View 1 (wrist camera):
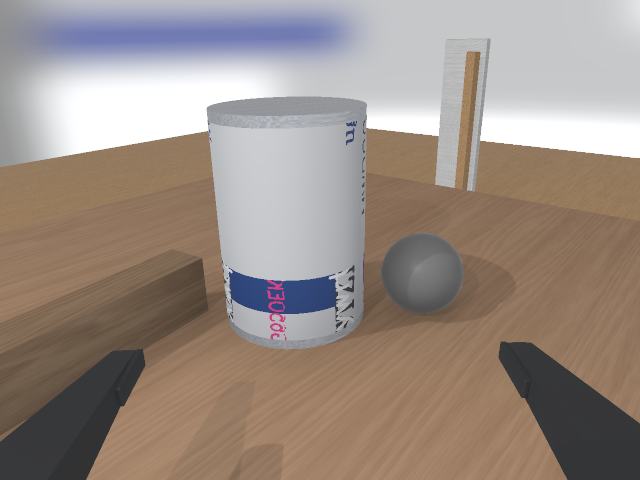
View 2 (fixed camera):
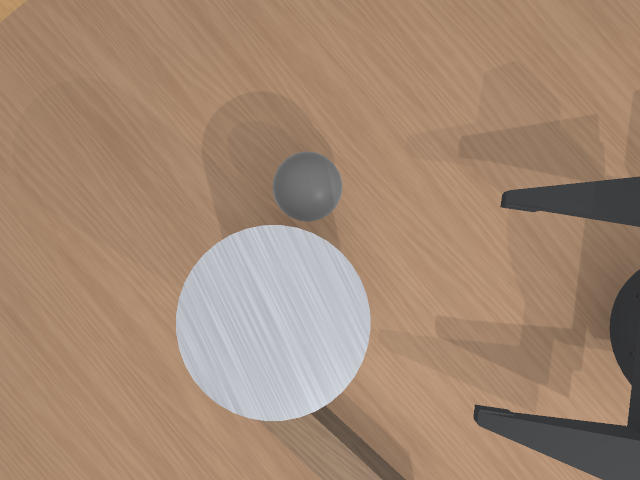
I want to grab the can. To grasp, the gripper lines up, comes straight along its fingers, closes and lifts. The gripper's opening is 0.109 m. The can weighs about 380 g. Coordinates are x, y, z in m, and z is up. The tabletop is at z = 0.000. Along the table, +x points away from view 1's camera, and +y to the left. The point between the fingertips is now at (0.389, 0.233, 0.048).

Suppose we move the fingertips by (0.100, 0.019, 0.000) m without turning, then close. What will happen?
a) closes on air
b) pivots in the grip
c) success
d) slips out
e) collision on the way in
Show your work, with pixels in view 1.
Open fingertips: (174, 237) and (393, 233)
Their height above the table: 0.048 m
Way in: clear.
The fingers overlap it by 0.028 m from their tips.
Width at the pads: 0.070 m
Once gripped, the pads press on it about 15° from head-on.
Weight: about 380 g
Center of mass: (291, 216)
The pads can hold that.
Answer: c
